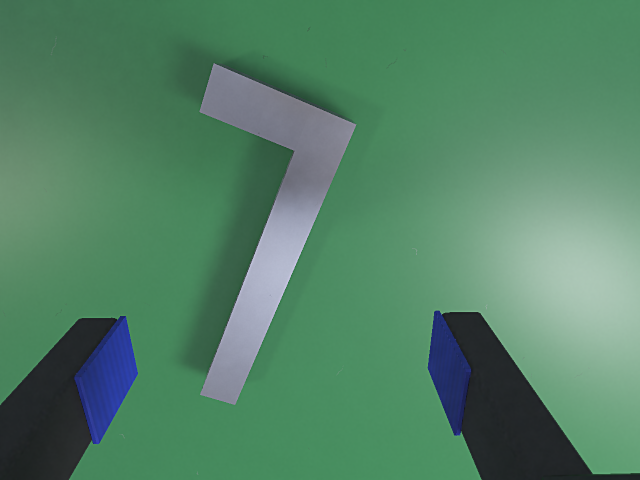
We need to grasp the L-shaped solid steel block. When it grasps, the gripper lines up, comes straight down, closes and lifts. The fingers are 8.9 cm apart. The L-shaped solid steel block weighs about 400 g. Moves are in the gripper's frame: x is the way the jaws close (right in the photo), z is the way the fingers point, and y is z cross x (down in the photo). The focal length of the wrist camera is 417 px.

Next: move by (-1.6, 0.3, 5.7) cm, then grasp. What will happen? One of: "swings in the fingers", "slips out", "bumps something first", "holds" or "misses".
misses

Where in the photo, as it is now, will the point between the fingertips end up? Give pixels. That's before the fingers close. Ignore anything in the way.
(252, 268)

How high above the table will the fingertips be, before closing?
1.8 cm

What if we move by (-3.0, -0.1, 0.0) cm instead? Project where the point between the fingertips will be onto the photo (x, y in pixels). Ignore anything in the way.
(181, 340)

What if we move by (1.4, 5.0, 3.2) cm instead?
(325, 394)
